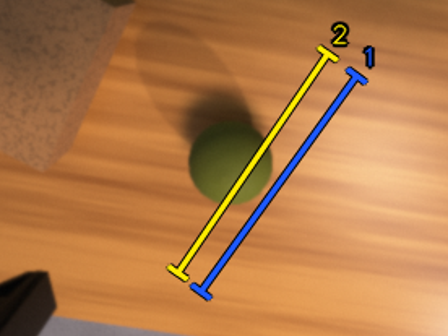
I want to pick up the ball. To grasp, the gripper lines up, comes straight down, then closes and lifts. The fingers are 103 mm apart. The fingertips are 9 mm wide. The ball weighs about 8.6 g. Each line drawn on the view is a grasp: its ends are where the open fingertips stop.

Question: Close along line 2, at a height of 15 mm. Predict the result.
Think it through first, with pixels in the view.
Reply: Open fingertips: [177, 273] and [327, 53]
Way in: clear.
The fingers overlap it by 15 mm from their tips.
Width at the pads: 29 mm
Once gripped, the pads press on it about 10° from head-on.
Weight: about 8.6 g
Center of mass: [230, 163], 7 mm horizontally from the middle of where it's gripped
The pads can hold that.
Answer: It's held firmly, and lifts cleanly.
